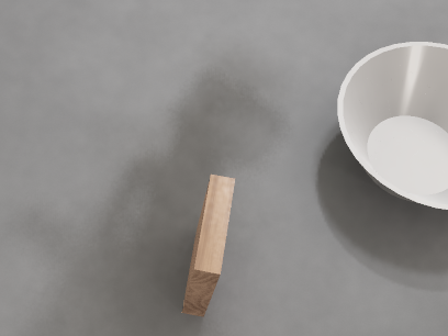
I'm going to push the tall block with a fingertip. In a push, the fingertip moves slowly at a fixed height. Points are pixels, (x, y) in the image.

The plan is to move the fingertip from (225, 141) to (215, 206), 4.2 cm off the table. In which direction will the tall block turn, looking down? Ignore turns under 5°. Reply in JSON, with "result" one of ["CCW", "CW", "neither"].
{"result": "neither"}

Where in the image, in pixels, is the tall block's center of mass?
(207, 249)
